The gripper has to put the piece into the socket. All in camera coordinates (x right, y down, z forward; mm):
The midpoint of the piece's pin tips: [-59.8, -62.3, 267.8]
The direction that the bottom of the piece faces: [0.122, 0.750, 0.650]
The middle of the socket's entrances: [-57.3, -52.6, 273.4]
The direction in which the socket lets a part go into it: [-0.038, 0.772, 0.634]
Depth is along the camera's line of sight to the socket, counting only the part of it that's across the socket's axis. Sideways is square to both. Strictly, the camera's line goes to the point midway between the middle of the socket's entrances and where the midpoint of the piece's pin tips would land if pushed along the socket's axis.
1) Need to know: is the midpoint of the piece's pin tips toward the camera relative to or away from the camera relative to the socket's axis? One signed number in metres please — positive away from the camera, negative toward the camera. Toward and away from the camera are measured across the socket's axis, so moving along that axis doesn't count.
0.0024
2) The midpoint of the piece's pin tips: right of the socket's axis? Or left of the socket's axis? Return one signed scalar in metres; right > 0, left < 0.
-0.0025
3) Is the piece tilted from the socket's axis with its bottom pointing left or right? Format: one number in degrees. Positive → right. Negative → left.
9
